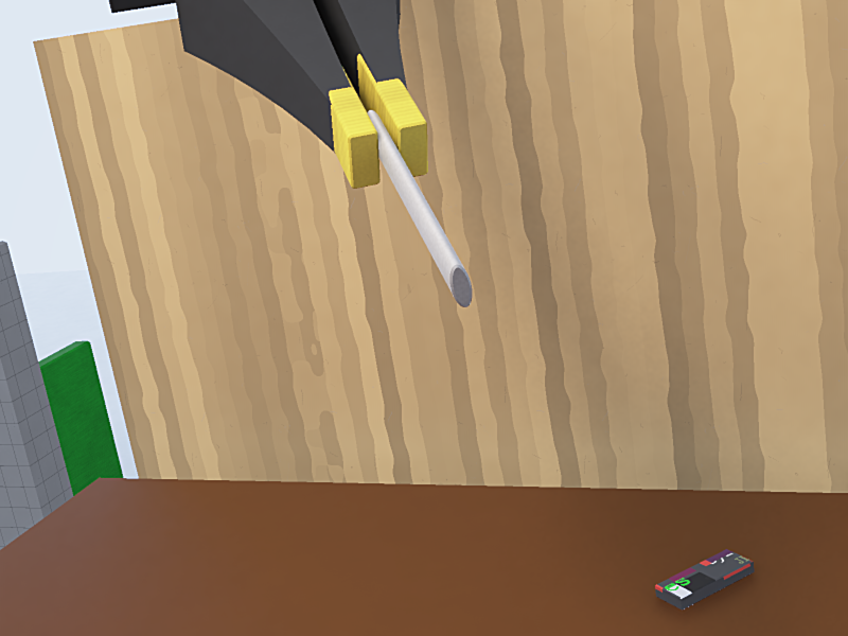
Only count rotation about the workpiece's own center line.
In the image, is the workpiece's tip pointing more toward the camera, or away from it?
Toward
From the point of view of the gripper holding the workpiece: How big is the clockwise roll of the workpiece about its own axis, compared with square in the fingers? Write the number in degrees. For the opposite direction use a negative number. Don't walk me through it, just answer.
12
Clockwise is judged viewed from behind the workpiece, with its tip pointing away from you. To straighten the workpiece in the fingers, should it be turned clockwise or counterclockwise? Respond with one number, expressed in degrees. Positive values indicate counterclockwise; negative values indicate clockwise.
12
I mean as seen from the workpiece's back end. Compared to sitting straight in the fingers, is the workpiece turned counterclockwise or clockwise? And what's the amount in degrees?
12 degrees clockwise
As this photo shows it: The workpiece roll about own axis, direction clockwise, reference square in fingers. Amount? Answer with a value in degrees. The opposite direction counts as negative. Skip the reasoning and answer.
-12
